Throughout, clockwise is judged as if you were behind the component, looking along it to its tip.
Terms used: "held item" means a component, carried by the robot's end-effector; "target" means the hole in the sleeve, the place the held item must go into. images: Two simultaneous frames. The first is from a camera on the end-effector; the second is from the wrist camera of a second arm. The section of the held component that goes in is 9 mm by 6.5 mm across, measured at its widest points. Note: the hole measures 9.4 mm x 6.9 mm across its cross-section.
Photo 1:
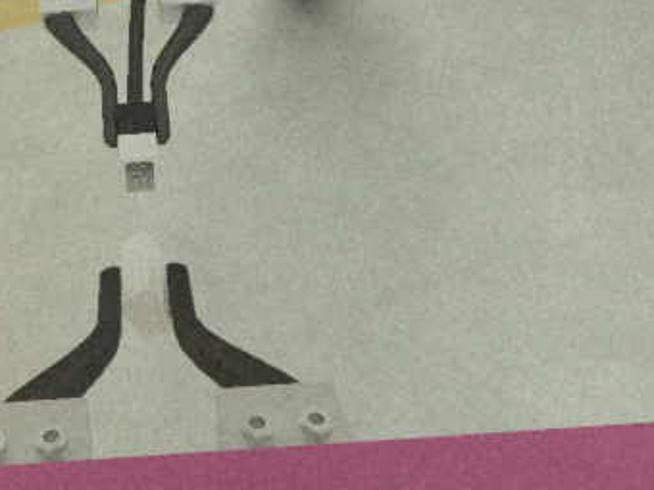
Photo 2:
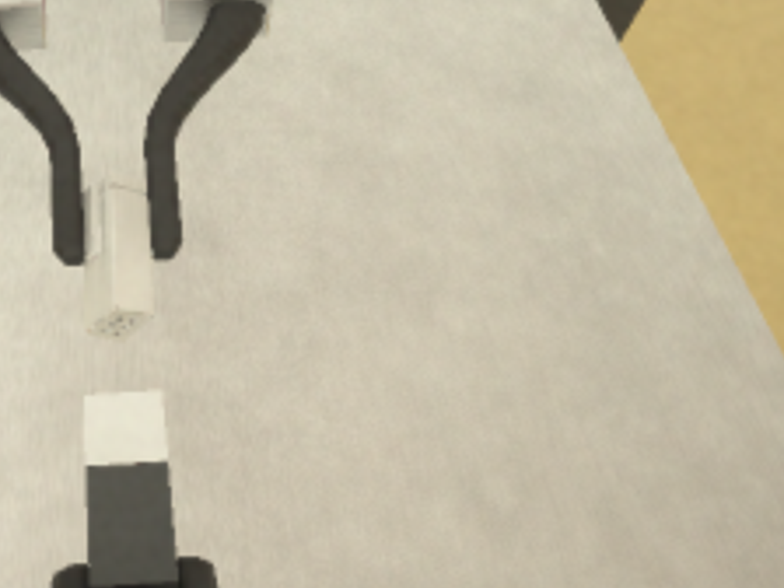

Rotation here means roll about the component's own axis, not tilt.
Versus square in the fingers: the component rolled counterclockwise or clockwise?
Counterclockwise

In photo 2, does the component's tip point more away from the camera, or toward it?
Toward

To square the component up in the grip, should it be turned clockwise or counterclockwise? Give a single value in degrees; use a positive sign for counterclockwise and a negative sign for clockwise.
-31

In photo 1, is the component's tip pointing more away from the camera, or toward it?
Away
